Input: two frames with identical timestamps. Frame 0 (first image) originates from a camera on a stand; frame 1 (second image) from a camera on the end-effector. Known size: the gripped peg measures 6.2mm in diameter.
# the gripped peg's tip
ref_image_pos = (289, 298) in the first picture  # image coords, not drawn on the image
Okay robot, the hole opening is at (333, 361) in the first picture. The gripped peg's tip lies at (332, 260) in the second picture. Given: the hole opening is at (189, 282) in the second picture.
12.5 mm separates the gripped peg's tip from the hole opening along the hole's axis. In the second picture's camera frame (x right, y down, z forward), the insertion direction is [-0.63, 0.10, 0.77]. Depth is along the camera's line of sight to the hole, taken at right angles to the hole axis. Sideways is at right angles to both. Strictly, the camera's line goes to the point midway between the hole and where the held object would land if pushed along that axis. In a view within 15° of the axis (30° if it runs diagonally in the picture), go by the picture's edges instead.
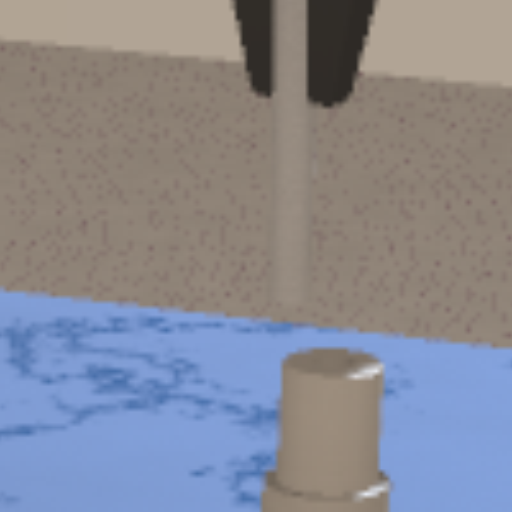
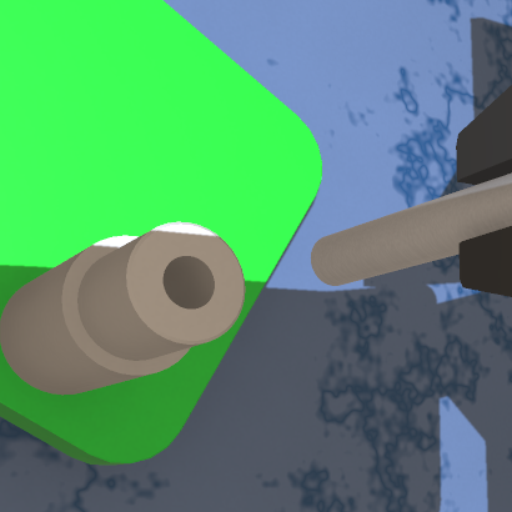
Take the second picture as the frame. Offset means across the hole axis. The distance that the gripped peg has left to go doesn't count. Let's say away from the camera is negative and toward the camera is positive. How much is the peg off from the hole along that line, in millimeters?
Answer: -13 mm
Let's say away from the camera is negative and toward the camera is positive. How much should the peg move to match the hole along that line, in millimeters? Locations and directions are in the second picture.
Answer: +13 mm
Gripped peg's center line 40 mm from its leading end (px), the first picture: (295, 22)
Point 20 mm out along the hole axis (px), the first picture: (340, 230)
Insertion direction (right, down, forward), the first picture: [0.01, 0.90, 0.44]
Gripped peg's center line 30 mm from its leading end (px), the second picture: (488, 214)
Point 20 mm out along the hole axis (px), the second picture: (264, 251)
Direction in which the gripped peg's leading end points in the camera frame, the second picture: [-0.63, 0.07, 0.77]
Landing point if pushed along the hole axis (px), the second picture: (284, 278)
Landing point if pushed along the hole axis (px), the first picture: (285, 381)
